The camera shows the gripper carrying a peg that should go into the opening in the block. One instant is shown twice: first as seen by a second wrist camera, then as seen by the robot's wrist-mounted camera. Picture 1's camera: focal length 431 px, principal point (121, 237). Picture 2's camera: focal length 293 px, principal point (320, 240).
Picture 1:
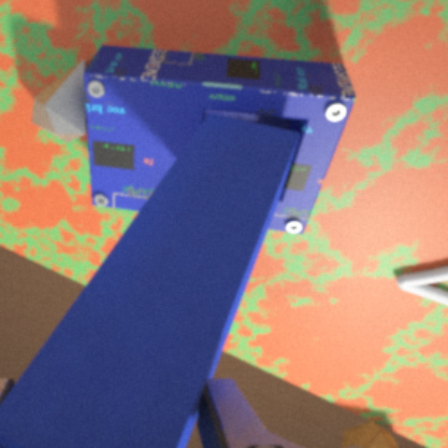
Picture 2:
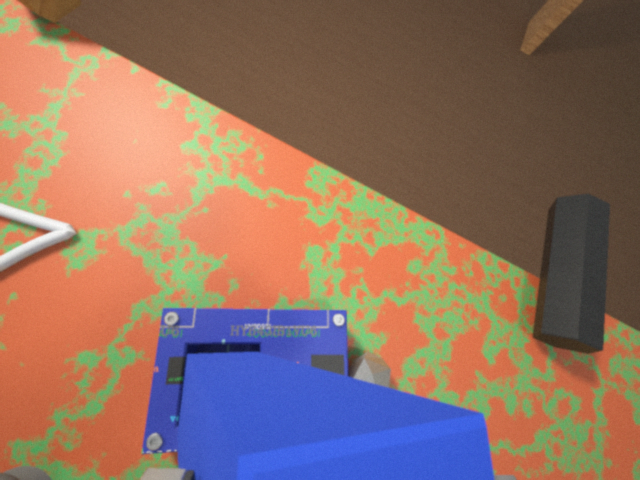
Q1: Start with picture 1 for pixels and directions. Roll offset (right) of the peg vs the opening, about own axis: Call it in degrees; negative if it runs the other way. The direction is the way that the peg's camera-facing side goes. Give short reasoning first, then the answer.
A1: Across its tip, its midline runs from (207, 149) to (285, 169)
Matched to the opening, that would run from (207, 149) to (285, 169)
So it's rolled about 0°
Final answer: 0

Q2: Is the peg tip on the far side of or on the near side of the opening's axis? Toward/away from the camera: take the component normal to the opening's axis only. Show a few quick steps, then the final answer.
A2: Tip at (245, 159), opening at (245, 157)
Gap along the axis ≈ 4.3 mm
Pushed straight in, it lands at (245, 153)
Its miss has a component of 4.4 px to the near side
Scale that way ≈ 2.12 px/mm
Offset = 4.4 / 2.12 = 2.1 mm
Final answer: Near side

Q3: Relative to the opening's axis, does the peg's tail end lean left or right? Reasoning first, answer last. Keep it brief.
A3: Tip at (245, 159)
50 mm back along its center line: (204, 238)
If it were straight, that would be at (243, 245)
The difference has a component of 39.7 px left
At about 3.2 px/mm, that's 39.7 / 3.2 = 12.4 mm
Its tail end leans asin(12.4 / 50) = 14° that way, so its tip points right
Final answer: Left
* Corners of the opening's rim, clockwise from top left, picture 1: (205, 110), (306, 120), (280, 199), (194, 188)
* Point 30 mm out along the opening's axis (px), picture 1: (244, 203)
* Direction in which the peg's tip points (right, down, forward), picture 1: [0.45, -0.63, 0.64]
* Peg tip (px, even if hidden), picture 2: (220, 389)
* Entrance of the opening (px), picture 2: (221, 383)
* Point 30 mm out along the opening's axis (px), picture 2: (211, 397)
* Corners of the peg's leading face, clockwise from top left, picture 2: (189, 356), (253, 354), (249, 421), (180, 430)
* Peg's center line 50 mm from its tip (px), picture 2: (239, 414)
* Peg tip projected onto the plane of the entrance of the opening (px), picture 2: (221, 387)

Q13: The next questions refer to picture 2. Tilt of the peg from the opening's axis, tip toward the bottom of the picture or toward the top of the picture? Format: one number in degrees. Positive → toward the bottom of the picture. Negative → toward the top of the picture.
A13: 1

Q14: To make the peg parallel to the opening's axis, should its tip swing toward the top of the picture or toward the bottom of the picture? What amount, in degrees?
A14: Up, 1 deg

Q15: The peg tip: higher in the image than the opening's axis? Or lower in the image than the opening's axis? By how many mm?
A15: Lower, 2.0 mm

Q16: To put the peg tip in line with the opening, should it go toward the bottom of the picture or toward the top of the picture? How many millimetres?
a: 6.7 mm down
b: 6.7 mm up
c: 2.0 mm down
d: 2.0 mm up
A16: d
